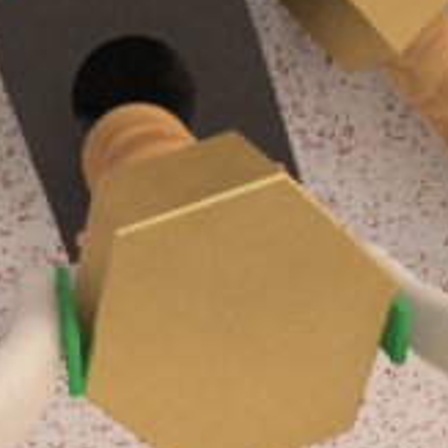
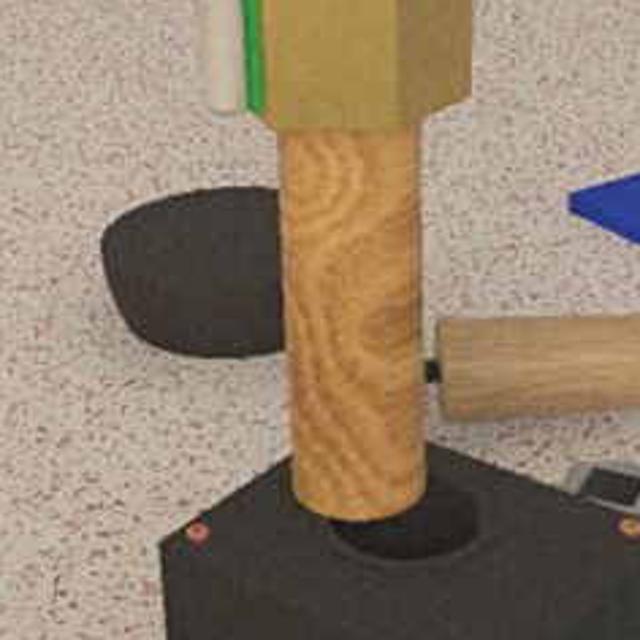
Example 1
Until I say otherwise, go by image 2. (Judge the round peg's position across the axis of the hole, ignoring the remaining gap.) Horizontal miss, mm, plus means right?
-8.9 mm
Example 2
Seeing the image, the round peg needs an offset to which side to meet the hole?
The right
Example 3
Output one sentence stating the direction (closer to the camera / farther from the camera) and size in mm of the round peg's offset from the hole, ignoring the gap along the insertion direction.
The round peg is 11.6 mm farther from the camera.
